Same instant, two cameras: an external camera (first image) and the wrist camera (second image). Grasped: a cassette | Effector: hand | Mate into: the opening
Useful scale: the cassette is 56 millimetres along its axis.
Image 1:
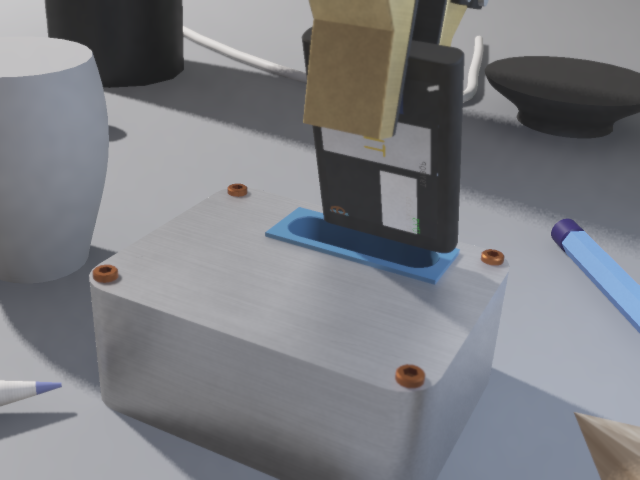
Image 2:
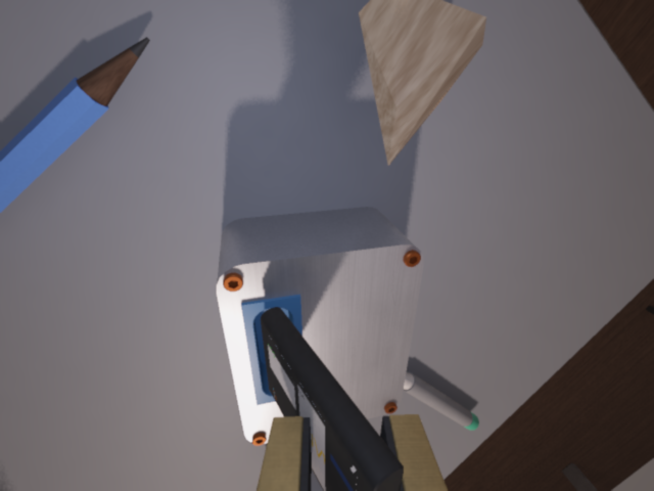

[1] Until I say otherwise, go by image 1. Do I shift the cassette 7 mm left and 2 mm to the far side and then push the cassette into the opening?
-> No. Tilt the cassette's rear end 6° right and 17° to the far side, pivoting on its leading end. Then make that move, and push it straight in.
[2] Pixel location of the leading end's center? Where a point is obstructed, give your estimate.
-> (388, 229)
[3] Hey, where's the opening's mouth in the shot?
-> (361, 240)
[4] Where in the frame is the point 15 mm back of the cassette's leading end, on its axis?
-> (386, 186)
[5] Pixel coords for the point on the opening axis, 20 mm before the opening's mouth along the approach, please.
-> (367, 172)
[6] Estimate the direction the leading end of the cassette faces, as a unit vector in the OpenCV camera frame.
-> [0.09, 0.72, 0.69]
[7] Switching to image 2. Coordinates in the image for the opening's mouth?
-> (276, 355)
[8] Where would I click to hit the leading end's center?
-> (275, 351)
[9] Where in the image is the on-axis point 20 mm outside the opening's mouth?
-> (283, 404)
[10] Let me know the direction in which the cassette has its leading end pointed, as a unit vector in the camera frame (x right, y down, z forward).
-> [-0.53, -0.40, 0.75]
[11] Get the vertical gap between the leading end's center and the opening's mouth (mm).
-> 5
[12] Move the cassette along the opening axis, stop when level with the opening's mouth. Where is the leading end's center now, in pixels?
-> (273, 341)
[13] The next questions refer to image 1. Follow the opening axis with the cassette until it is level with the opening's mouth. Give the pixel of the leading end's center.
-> (387, 246)
